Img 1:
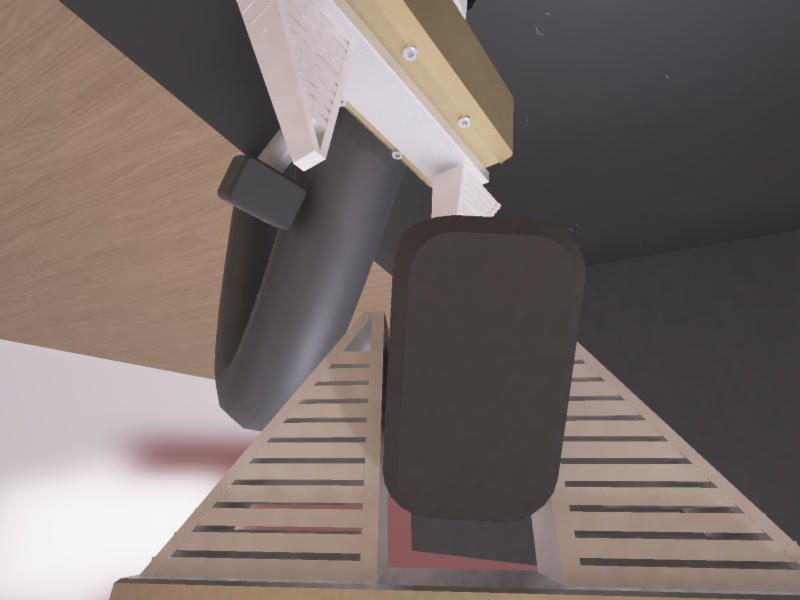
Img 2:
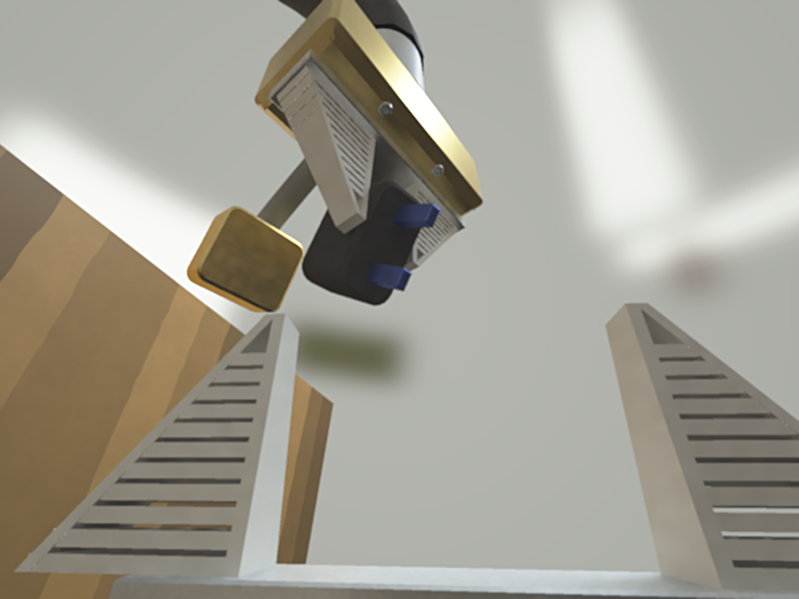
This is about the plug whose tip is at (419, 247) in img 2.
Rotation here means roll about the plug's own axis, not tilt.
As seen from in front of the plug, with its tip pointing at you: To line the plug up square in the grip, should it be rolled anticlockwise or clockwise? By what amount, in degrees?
clockwise, 5°
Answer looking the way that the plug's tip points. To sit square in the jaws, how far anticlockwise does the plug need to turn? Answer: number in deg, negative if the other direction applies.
+5
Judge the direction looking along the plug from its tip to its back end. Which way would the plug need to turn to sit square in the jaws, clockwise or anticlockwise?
clockwise
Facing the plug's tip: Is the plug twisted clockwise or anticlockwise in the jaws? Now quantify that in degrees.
anticlockwise, 5°
